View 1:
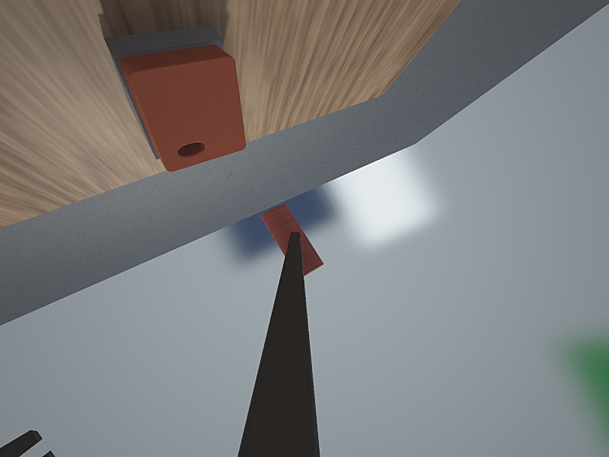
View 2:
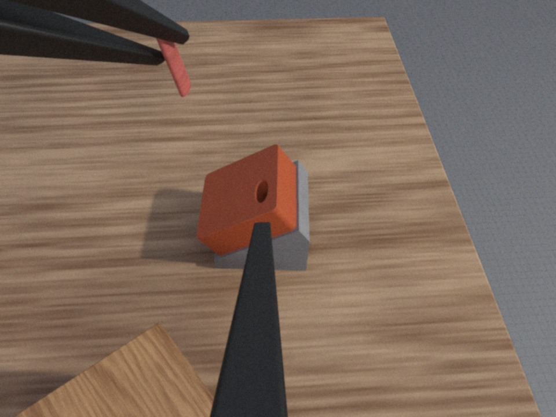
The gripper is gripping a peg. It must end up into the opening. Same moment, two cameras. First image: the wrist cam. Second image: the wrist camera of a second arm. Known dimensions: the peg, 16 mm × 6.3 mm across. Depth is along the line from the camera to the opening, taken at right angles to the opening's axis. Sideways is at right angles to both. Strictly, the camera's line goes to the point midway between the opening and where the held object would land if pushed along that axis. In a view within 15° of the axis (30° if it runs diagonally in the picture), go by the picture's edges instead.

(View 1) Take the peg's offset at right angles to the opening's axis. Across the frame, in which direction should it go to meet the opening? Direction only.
left
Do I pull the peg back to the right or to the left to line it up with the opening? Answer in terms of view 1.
left
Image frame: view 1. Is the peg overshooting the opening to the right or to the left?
right
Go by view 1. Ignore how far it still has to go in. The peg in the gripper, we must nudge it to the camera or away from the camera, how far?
To the camera, 5.7 mm.
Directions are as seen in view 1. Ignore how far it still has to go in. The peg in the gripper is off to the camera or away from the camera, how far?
Away from the camera, 5.7 mm.
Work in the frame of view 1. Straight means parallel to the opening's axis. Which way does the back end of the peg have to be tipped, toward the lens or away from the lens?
Toward the lens
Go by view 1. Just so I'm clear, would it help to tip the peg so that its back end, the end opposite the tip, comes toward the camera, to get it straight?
Yes
